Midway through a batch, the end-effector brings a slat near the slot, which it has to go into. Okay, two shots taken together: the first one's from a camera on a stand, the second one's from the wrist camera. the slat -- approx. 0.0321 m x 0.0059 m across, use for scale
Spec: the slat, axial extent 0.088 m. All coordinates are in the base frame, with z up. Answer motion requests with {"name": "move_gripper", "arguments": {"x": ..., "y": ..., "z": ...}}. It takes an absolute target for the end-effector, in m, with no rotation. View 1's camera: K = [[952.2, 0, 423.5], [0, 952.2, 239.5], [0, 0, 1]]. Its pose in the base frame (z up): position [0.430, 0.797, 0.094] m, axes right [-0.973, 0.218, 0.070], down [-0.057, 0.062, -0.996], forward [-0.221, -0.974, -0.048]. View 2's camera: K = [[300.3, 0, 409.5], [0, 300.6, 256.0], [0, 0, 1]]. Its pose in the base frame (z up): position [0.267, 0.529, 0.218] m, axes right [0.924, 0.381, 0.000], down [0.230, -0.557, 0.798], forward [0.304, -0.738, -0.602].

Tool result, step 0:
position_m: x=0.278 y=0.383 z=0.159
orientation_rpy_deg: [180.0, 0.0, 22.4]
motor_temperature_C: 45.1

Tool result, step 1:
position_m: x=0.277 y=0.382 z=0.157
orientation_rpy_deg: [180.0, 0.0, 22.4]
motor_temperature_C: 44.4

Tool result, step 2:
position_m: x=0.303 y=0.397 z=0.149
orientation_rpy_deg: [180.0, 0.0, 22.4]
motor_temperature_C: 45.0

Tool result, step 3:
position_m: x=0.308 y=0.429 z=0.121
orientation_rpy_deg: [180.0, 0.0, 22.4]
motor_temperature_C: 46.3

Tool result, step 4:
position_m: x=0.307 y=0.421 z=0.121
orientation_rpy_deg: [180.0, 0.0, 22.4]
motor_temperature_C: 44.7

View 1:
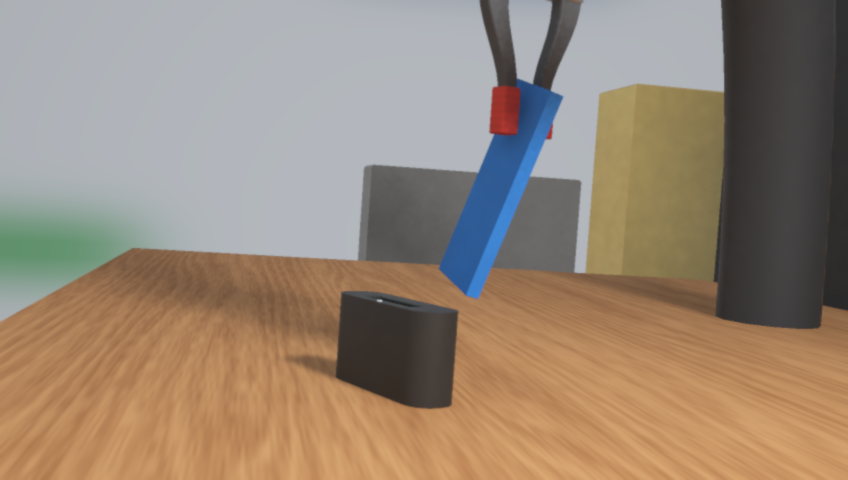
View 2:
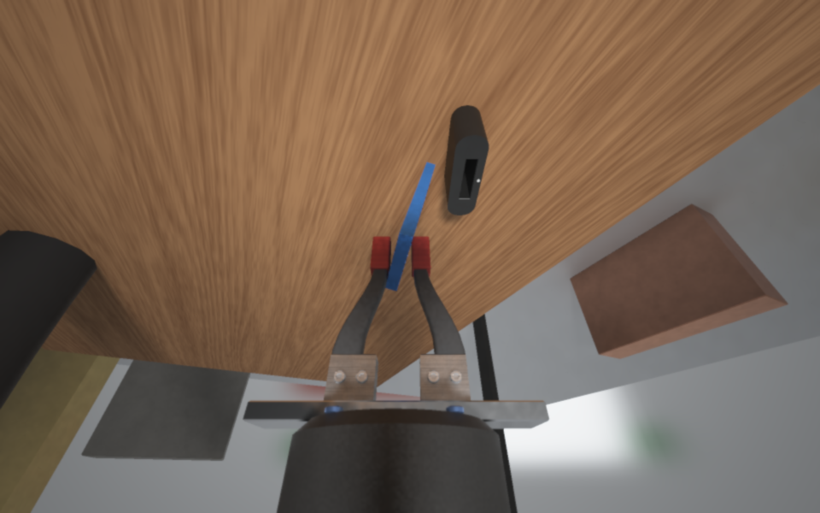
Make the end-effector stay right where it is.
{"name": "move_gripper", "arguments": {"x": 0.307, "y": 0.421, "z": 0.121}}
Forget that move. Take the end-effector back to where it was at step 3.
{"name": "move_gripper", "arguments": {"x": 0.308, "y": 0.429, "z": 0.121}}
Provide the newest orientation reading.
[180.0, 0.0, 22.4]
